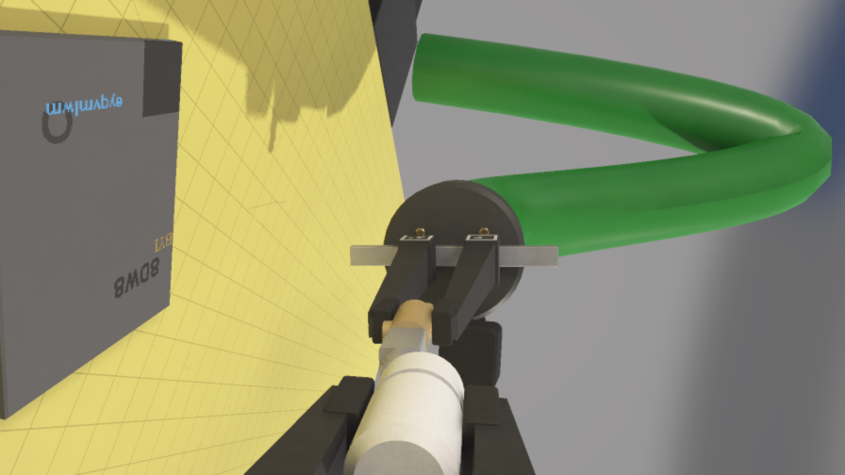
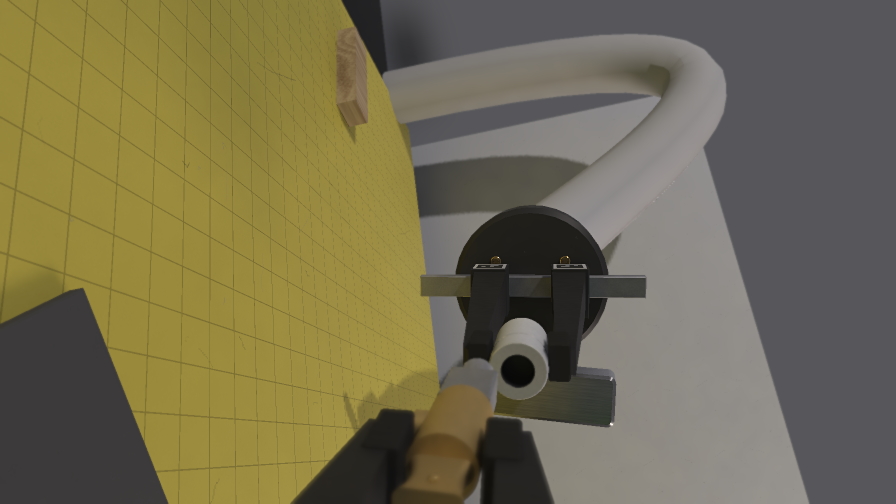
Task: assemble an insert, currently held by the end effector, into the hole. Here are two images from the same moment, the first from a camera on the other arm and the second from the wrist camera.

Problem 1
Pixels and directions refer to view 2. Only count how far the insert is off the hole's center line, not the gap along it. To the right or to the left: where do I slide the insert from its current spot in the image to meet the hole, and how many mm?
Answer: To the right, 9.8 mm

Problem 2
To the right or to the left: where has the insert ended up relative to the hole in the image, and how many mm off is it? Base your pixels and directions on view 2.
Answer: To the left, 9.8 mm

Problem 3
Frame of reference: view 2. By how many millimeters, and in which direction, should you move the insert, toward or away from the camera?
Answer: 4.9 mm away from the camera

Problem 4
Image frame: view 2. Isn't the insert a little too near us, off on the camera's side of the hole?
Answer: Yes

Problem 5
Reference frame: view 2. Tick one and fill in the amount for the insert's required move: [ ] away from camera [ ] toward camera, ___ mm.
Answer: Away from camera, 4.9 mm
